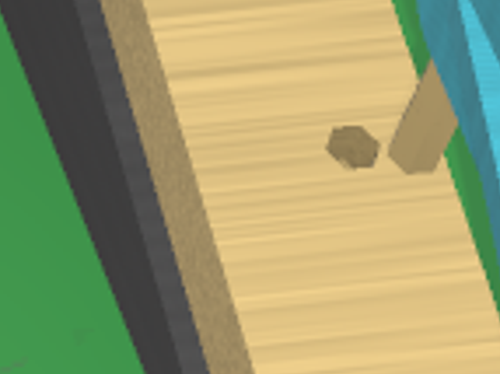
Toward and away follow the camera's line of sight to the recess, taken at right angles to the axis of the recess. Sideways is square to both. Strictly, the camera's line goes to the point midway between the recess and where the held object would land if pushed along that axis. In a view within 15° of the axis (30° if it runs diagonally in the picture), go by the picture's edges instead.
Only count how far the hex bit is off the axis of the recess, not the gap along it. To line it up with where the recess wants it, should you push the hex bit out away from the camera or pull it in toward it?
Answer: Push out
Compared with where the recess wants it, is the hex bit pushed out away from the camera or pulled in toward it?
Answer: Pulled in
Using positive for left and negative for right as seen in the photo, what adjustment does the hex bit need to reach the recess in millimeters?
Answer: +4.8 mm
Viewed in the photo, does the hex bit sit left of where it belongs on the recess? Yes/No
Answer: No
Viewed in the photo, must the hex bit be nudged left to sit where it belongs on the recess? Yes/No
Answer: Yes
